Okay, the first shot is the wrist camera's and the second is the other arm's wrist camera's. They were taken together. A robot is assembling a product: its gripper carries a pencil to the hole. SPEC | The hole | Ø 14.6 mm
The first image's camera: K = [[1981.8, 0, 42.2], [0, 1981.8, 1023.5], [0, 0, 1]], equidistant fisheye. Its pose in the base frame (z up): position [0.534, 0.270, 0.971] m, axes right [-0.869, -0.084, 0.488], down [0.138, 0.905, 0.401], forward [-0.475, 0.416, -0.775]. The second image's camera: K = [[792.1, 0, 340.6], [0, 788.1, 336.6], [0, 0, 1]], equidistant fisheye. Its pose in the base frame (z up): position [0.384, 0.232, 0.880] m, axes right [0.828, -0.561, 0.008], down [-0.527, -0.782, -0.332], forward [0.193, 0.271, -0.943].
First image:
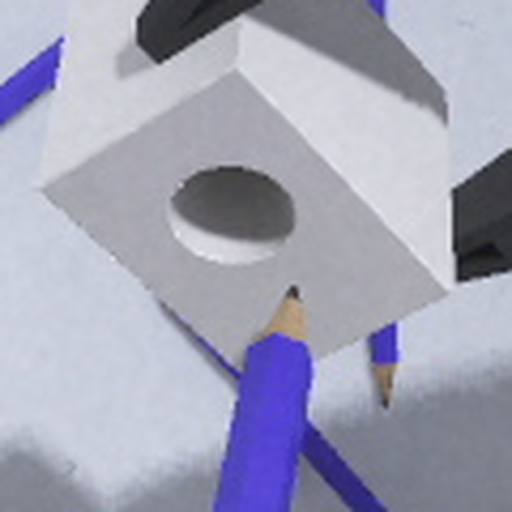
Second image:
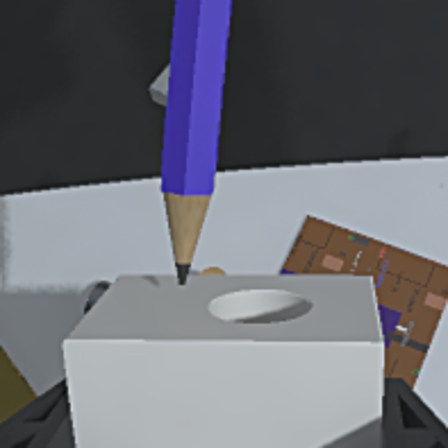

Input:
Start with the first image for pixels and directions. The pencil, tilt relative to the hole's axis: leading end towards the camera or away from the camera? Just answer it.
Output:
away

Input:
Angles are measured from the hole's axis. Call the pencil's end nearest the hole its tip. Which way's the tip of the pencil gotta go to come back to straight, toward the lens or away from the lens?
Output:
Toward

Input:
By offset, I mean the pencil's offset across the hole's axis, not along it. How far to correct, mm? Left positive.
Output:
8 mm

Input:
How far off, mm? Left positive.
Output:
-8 mm

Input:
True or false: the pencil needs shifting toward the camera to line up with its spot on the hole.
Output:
True

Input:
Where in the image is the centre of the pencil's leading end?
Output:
(294, 288)

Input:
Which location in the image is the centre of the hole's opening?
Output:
(232, 215)

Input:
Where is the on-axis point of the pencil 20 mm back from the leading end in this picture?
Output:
(273, 395)

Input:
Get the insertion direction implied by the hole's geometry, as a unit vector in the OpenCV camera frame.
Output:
[0.11, -0.88, 0.45]

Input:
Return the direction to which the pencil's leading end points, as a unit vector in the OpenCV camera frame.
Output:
[0.20, -0.85, 0.49]

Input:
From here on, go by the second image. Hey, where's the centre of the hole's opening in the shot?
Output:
(259, 305)

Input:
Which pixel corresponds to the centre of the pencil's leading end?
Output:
(181, 284)

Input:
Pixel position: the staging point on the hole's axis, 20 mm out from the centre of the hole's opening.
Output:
(258, 167)

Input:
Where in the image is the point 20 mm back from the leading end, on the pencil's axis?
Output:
(191, 145)

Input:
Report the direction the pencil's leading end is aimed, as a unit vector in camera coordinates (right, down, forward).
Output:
[-0.11, 0.94, 0.33]

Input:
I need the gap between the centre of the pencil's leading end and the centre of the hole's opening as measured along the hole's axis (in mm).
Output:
3

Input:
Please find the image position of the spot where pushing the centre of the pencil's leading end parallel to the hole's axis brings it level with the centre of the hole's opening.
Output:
(183, 306)

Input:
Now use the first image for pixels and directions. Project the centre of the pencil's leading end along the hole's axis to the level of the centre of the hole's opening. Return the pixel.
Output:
(294, 270)

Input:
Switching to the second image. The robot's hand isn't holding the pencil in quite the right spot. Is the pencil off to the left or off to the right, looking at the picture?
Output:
It's off to the left.

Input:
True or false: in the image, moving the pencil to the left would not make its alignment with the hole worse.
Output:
False
